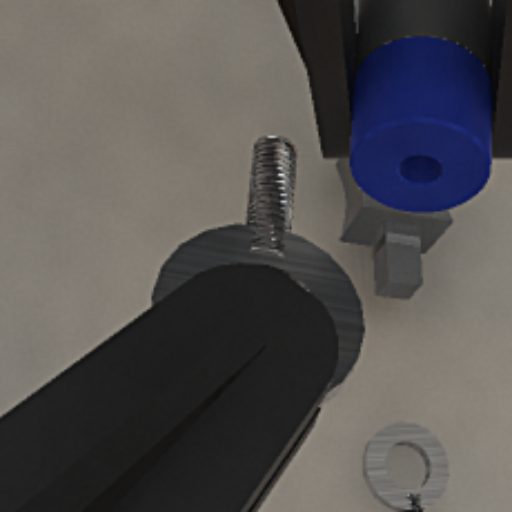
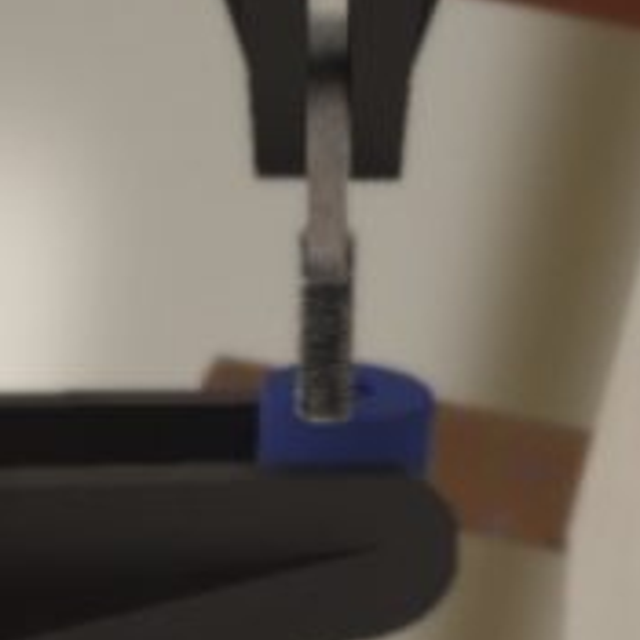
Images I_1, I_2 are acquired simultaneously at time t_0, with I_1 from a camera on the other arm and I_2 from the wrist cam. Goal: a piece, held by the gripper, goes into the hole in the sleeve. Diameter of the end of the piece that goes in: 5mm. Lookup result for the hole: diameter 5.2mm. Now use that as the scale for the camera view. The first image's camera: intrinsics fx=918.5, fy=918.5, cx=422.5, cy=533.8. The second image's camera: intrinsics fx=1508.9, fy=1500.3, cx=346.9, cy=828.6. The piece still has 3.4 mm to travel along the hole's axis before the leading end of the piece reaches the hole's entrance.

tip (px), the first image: (275, 150)
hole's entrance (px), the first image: (420, 170)
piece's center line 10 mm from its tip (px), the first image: (268, 223)
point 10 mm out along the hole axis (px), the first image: (418, 242)
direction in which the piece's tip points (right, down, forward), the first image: [0.02, -0.94, 0.34]
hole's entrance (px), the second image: (349, 386)
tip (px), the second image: (324, 413)
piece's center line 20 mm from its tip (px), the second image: (327, 168)
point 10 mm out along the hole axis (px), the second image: (358, 282)
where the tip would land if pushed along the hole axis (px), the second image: (321, 450)
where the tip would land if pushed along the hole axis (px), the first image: (277, 125)
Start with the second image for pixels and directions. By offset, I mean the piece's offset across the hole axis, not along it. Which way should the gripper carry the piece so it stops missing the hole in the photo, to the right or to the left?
It should carry it to the right.
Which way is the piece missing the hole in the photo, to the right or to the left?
It's missing it to the left.
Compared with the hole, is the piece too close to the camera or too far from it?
Too close
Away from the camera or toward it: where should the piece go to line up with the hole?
Away from it
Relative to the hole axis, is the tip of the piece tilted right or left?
right
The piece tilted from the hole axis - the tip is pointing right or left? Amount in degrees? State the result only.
3 degrees right
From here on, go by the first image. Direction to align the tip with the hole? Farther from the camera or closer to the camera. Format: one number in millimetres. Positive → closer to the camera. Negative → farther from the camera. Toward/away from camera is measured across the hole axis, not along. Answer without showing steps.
-5
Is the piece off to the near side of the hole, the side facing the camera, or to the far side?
near
